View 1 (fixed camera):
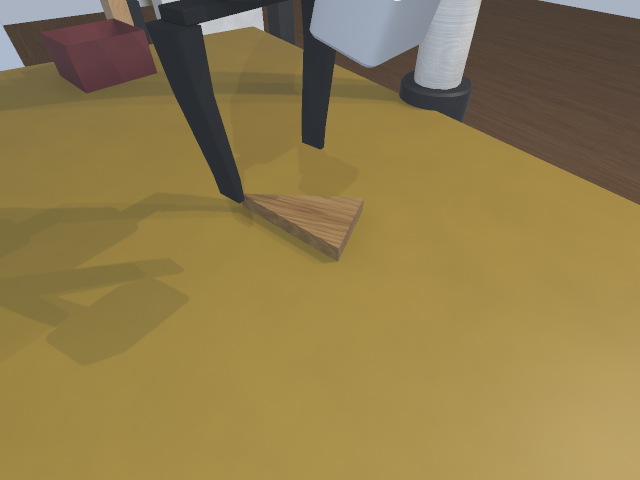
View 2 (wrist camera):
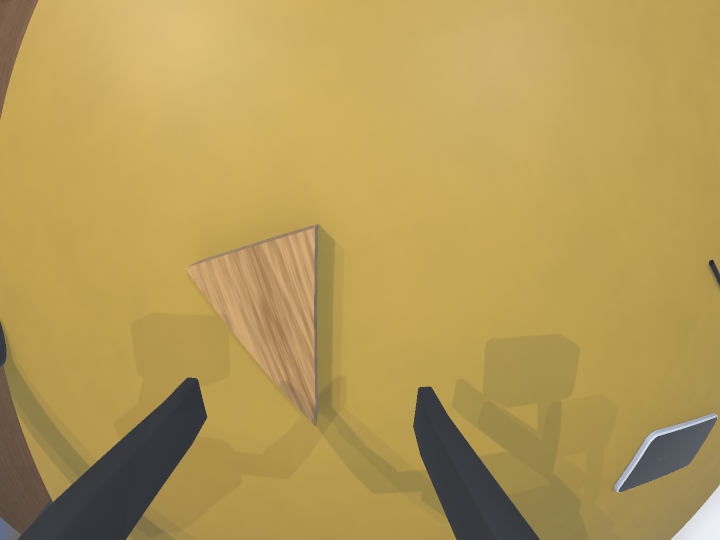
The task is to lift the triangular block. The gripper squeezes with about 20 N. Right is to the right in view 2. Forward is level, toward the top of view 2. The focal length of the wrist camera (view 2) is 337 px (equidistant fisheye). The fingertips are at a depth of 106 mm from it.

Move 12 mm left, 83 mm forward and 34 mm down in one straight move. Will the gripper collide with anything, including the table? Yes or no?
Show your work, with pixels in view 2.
Path of the gripper's tip: (305, 408) to (274, 155)
Height above the table: 58 mm to 24 mm
Nothing is in the way.
Answer: No

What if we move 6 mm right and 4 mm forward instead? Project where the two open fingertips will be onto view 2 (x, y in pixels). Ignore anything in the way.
(216, 392) and (434, 398)

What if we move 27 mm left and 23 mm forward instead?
(126, 337) and (333, 352)

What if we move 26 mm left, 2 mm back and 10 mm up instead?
(132, 411) and (337, 436)

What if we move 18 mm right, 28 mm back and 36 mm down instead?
(277, 405) and (435, 405)

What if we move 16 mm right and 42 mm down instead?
(268, 348) and (433, 350)
